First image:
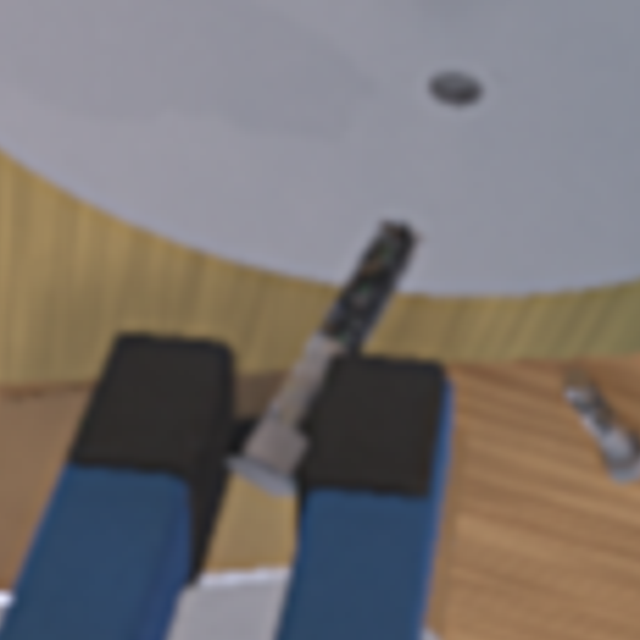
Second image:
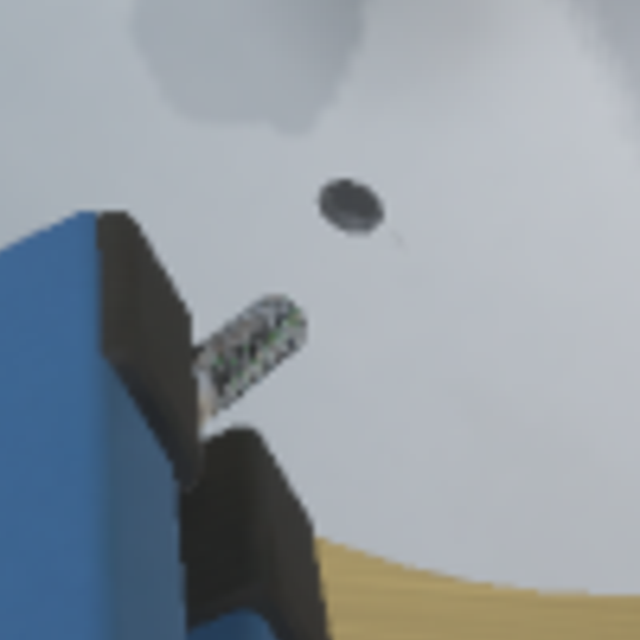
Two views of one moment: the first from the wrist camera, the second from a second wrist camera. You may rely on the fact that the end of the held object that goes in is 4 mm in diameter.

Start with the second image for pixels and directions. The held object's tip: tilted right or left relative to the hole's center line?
Right
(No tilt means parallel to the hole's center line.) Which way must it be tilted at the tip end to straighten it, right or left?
left
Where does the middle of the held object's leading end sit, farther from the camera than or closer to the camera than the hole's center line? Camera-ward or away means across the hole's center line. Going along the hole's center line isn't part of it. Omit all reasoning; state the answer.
Closer
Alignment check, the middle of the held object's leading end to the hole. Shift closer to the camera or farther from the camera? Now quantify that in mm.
Farther, 2.0 mm
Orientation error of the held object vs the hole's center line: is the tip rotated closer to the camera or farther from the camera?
Farther
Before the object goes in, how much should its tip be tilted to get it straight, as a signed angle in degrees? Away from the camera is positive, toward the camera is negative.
-12°
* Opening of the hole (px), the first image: (455, 89)
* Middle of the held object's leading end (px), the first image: (404, 231)
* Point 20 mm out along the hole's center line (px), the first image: (427, 294)
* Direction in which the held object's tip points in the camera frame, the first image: [0.43, -0.81, 0.39]
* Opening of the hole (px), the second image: (350, 207)
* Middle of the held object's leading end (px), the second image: (282, 321)
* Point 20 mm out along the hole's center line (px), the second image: (273, 412)
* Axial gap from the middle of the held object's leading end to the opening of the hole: 14.5 mm
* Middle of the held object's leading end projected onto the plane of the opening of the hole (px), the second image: (337, 178)
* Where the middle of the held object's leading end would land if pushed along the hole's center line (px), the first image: (425, 85)
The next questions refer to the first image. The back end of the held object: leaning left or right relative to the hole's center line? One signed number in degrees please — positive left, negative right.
20
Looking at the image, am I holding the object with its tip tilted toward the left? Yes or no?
No
